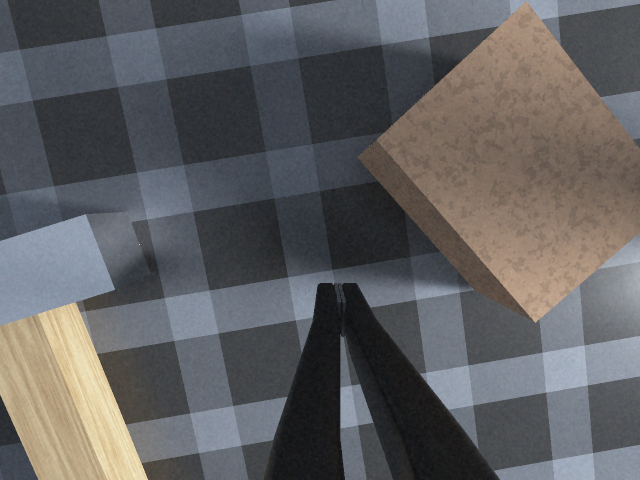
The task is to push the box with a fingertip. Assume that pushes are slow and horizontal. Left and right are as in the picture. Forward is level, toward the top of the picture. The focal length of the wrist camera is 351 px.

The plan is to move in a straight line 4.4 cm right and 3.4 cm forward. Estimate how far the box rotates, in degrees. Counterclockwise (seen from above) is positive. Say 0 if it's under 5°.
0
